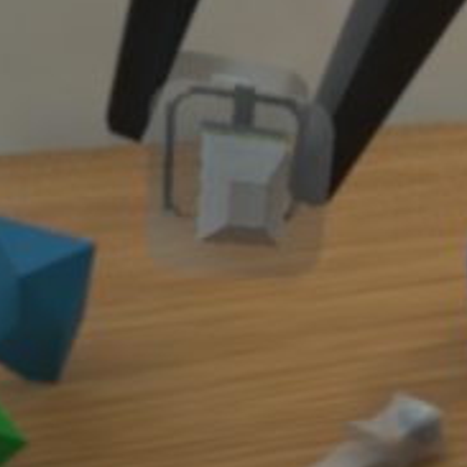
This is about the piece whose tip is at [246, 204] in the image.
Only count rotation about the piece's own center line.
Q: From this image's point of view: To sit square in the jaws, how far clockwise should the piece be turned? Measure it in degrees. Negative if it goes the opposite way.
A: 16
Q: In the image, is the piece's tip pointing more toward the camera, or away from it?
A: Toward
